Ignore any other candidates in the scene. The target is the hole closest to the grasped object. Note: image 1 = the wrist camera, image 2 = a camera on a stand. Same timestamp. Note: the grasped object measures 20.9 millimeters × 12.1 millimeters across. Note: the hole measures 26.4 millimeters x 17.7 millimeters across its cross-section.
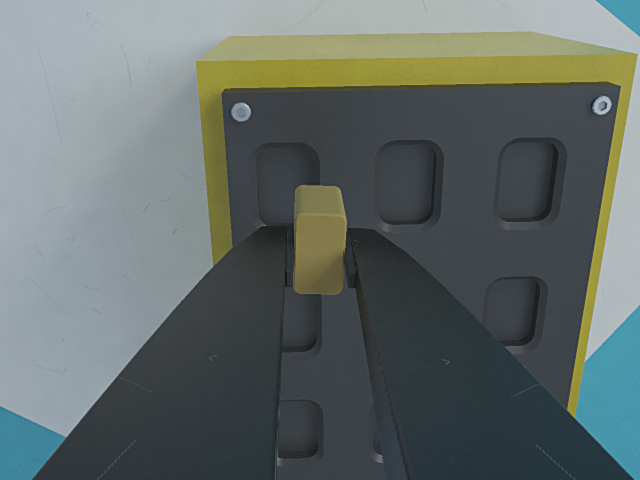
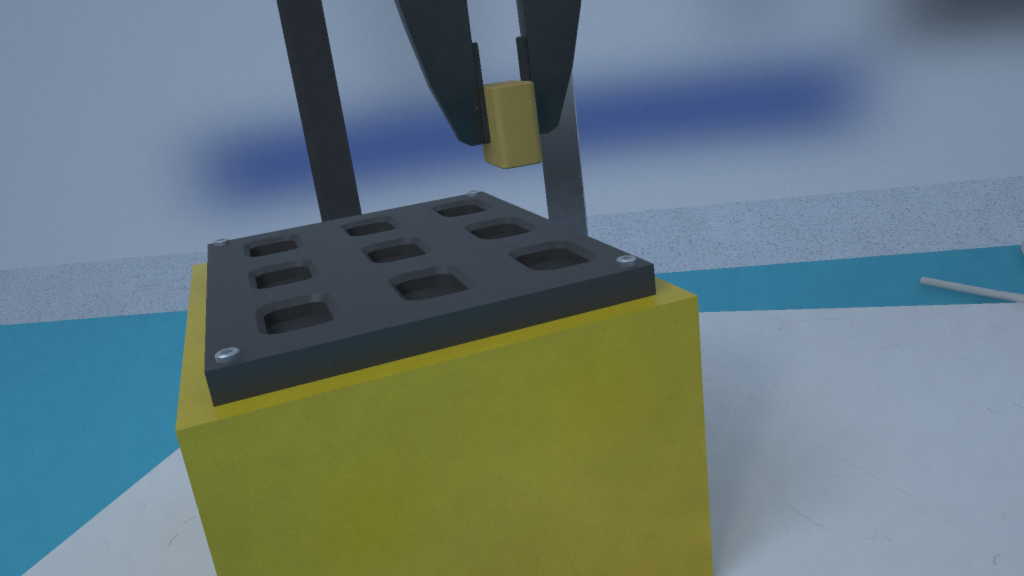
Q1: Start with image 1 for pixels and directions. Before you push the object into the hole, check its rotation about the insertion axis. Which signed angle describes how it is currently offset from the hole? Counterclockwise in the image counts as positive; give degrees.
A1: -3°

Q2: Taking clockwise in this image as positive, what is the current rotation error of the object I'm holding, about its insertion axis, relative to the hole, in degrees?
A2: +3°

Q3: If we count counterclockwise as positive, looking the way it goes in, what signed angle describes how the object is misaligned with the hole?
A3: -3°

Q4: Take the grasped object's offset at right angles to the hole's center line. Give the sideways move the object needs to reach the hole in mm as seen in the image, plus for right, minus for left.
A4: -9 mm

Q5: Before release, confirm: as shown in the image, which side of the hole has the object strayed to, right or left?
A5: Right
